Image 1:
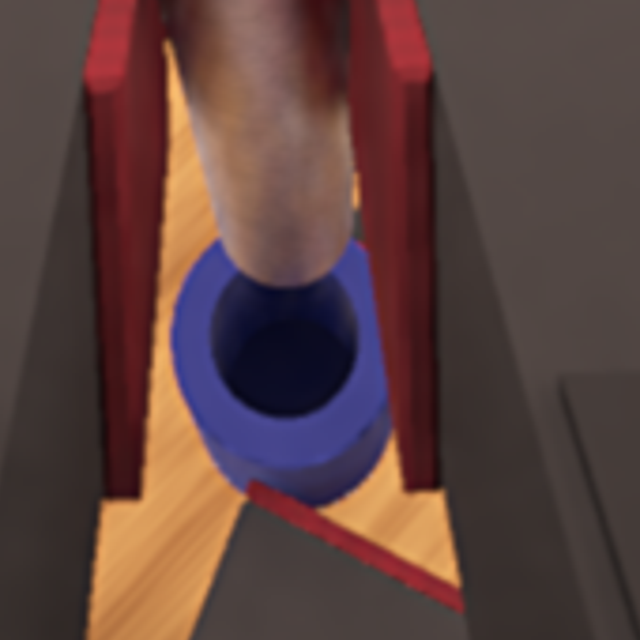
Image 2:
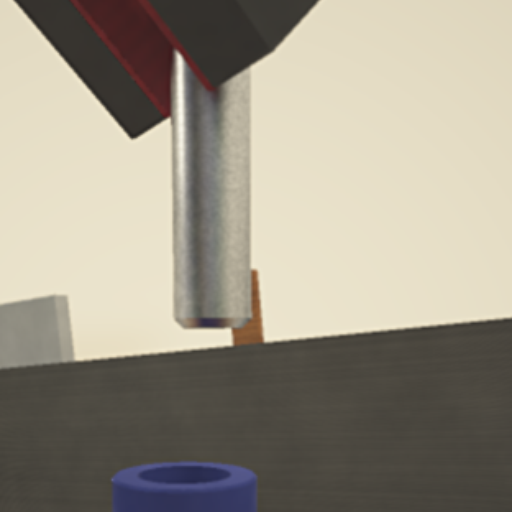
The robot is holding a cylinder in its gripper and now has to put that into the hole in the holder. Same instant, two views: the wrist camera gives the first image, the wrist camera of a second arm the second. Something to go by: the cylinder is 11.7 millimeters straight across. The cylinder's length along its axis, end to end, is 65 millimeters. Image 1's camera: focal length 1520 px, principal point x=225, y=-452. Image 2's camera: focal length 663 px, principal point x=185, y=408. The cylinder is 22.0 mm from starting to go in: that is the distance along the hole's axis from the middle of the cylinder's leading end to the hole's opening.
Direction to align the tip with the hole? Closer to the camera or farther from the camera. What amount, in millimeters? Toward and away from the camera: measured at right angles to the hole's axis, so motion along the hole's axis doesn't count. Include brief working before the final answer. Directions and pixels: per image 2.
Image 2: tip at x=212, y=328, hole at x=184, y=474
Image 1: tip at x=285, y=217, hole at x=284, y=334
Let g be the gap along the axis, d the offset away from image 2's camera, and s the offset to the right in image 2
s ≈ 4.5 mm
In image 2 it looks 21.7 mm out along the axis: 0.98 g + 0.19 d = 21.7
In image 1 it looks 1.9 mm across the axis (right is positive): -0.81 d + 0.59 s = 1.9
Solving: g = 22.0 mm, d = 0.9 mm
Answer: closer, 0.9 mm
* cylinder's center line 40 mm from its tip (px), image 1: x=260, y=36
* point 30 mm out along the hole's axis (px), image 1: x=268, y=246
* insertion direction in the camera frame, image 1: [0.07, 0.63, 0.77]
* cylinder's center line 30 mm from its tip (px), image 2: x=211, y=121
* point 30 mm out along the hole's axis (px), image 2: x=182, y=273
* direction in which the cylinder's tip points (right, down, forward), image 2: [0.01, 1.00, 0.09]
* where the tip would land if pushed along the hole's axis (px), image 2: x=213, y=472
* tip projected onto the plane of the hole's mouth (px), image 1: x=295, y=283
